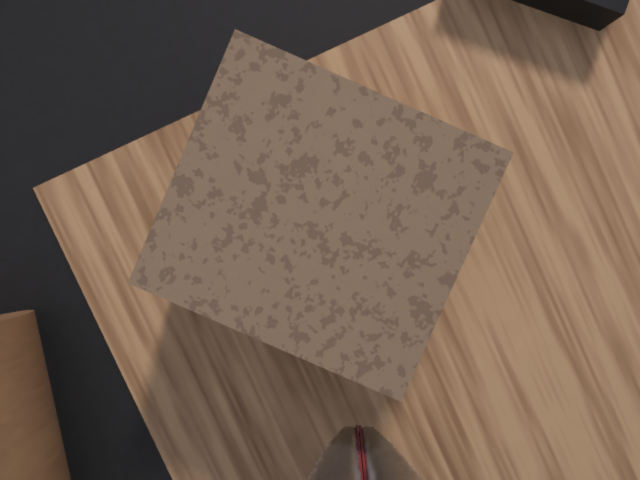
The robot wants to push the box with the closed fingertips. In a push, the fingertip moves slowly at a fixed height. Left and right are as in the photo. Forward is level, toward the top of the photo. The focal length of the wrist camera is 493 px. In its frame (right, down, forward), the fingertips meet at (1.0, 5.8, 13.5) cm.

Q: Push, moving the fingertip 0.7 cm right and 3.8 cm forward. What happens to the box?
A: It slides, and turns counterclockwise by about 20° (seen from above).

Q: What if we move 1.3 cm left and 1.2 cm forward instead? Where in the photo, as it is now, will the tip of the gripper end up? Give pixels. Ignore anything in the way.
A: (311, 406)
